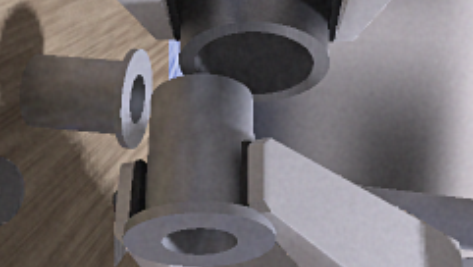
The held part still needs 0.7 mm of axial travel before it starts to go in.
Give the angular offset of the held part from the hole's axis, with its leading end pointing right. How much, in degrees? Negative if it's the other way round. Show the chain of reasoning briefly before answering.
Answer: Leading end at [201, 100]
20 mm back along its center line: [200, 198]
If it were straight, that would be at [196, 198]
The difference has a component of 3.8 px right
At about 5.64 px/mm, that's 3.8 / 5.64 = 0.7 mm
Its rear end leans asin(0.7 / 20) = 2° that way, so its leading end points left
Answer: -2
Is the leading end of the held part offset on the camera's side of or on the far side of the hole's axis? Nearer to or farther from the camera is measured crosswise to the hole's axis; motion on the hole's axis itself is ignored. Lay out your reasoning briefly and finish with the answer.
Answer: Leading end at [201, 100], hole at [254, 64]
Gap along the axis ≈ 0.7 mm
Pushed straight in, it lands at [202, 97]
Its miss has a component of 34.1 px away from the camera
Scale that way ≈ 2.73 px/mm
Offset = 34.1 / 2.73 = 12.5 mm
Answer: far side
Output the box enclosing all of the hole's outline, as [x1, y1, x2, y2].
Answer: [194, 31, 313, 93]
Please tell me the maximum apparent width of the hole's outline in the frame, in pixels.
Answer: 119 px
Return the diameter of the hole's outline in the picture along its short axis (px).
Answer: 62 px
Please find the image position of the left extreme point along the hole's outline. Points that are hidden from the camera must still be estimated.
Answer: [194, 63]
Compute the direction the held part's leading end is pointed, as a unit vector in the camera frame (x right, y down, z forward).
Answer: [-0.04, -0.83, 0.55]
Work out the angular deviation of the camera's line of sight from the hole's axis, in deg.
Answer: 58°
